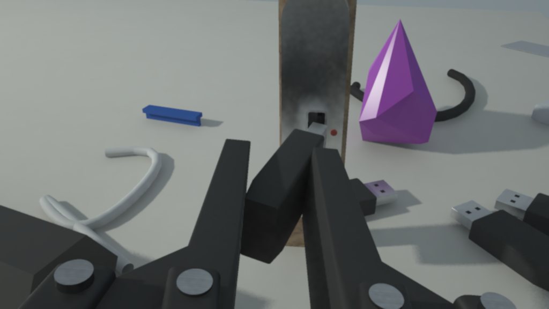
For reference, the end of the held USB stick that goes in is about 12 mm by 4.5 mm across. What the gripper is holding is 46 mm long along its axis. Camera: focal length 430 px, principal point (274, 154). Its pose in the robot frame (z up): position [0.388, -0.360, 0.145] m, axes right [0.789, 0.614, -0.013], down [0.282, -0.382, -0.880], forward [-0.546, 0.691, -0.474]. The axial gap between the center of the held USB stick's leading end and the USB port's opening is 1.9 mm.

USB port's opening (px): (315, 131)
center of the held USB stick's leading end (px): (317, 141)
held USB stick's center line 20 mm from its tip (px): (296, 173)
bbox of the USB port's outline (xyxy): [307, 111, 325, 150]
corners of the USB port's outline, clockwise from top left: (308, 111), (325, 112), (323, 150), (307, 149)
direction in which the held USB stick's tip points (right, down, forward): [0.35, -0.44, 0.83]
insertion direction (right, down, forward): [0.12, -0.47, 0.87]
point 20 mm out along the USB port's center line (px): (313, 164)
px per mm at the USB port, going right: 3.4
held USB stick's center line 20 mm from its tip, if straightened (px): (314, 176)
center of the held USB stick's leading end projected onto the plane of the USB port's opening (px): (317, 138)

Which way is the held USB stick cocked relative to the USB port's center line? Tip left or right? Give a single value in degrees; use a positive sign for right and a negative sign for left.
14

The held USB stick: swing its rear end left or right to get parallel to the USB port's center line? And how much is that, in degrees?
14° right

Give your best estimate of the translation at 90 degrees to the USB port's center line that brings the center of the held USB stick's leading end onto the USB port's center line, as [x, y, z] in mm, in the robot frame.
[-0.5, -0.3, 2.3]

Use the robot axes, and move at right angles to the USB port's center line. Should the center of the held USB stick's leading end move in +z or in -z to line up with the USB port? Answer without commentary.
+z

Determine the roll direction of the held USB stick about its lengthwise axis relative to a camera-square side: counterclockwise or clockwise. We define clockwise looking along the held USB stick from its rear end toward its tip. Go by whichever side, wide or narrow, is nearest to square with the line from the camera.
counterclockwise

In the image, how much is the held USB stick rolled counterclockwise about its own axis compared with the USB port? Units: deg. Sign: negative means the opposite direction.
-7

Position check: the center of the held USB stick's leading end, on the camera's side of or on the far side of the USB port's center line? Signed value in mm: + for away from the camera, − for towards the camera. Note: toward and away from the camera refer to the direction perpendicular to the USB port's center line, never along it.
2

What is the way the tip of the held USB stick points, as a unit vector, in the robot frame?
[-0.30, 0.96, -0.01]
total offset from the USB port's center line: 2 mm
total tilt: 14°
